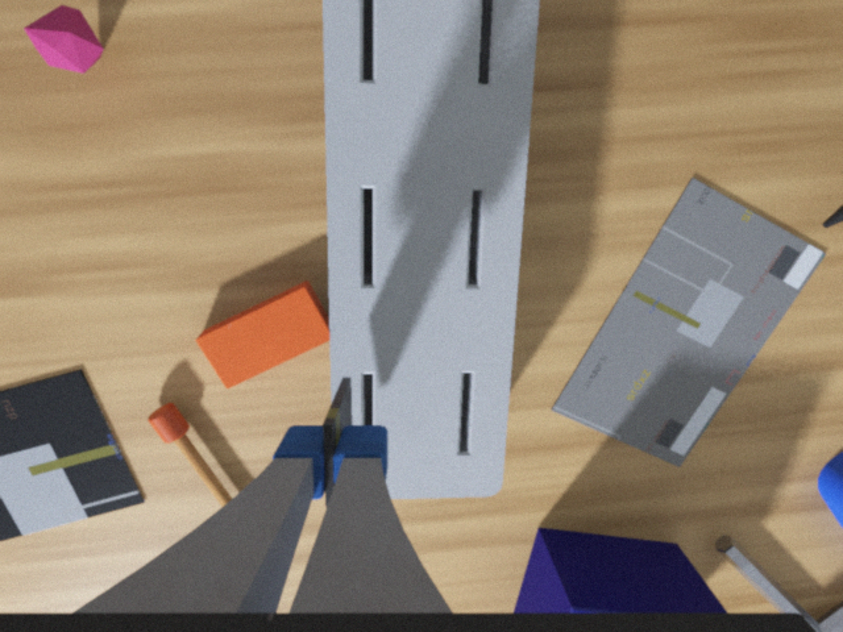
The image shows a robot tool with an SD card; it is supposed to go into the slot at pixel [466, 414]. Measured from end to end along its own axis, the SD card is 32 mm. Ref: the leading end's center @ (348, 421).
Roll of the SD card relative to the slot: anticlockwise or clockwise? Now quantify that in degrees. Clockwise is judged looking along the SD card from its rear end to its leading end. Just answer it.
anticlockwise, 1°

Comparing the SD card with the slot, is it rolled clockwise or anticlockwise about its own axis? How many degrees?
anticlockwise, 1°

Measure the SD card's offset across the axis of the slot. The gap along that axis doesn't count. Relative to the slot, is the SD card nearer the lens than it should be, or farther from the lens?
Nearer

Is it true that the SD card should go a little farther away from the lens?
Yes

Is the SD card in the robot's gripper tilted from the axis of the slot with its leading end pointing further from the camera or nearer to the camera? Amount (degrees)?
further, 7°

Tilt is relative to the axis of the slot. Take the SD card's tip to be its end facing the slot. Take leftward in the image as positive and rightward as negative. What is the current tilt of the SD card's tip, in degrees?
-4°
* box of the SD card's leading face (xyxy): [342, 377, 353, 465]
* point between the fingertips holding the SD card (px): (338, 446)
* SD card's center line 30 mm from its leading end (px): (331, 474)
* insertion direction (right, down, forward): [-0.08, -0.30, 0.95]
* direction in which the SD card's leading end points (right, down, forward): [0.00, -0.20, 0.98]
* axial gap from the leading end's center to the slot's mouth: 0.0082 m
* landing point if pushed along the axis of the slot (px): (349, 407)
